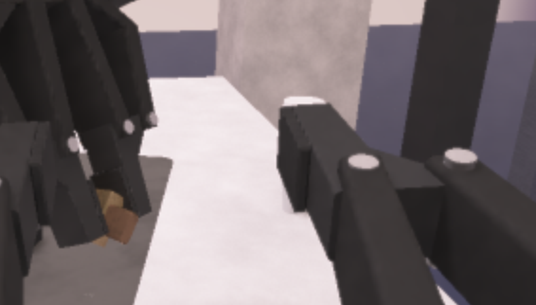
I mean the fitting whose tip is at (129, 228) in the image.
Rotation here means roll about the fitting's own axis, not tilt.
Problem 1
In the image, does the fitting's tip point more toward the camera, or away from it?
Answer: toward

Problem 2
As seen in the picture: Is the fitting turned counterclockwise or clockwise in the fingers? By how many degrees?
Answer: clockwise, 32.0°
